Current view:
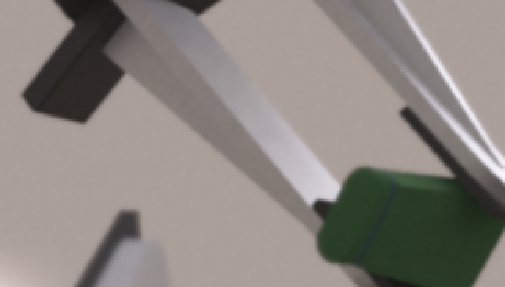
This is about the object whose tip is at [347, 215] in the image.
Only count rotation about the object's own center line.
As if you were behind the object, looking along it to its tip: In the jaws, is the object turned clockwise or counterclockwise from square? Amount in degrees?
Clockwise, 18 deg
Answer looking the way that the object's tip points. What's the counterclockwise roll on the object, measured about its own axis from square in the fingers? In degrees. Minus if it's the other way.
-18
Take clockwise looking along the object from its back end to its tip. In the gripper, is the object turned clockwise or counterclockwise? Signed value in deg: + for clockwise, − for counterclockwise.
18
